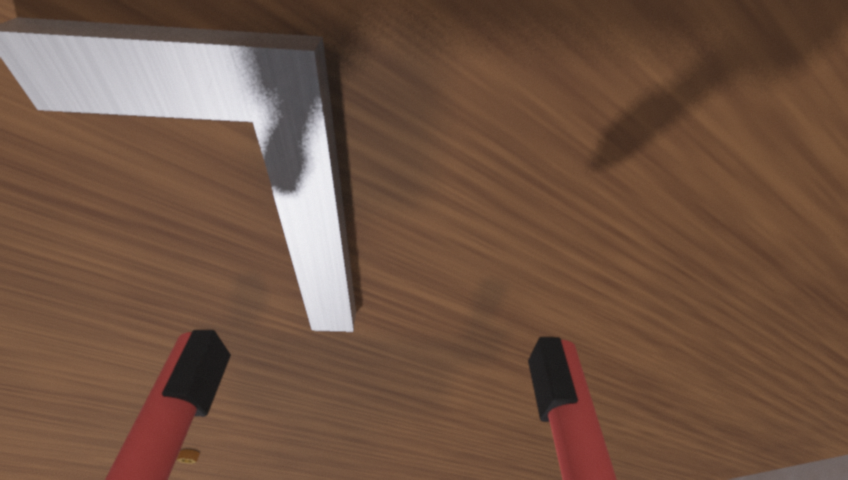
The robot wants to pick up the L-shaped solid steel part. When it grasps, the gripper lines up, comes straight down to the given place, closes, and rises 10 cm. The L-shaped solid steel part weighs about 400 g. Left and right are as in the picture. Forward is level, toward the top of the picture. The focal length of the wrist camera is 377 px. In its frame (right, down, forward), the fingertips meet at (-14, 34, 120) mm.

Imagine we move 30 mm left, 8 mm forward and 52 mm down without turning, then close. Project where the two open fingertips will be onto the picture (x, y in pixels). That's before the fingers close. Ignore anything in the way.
(189, 214) and (435, 221)

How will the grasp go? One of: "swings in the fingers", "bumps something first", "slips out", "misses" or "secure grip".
secure grip
